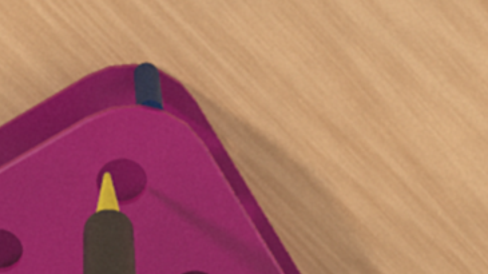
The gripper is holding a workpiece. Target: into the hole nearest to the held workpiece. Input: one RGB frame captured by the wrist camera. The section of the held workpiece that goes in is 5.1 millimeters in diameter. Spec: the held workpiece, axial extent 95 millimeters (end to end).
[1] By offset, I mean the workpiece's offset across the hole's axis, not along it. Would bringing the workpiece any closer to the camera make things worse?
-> Yes
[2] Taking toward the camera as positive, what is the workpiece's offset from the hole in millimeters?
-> 4.6 mm
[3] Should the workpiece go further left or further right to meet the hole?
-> right
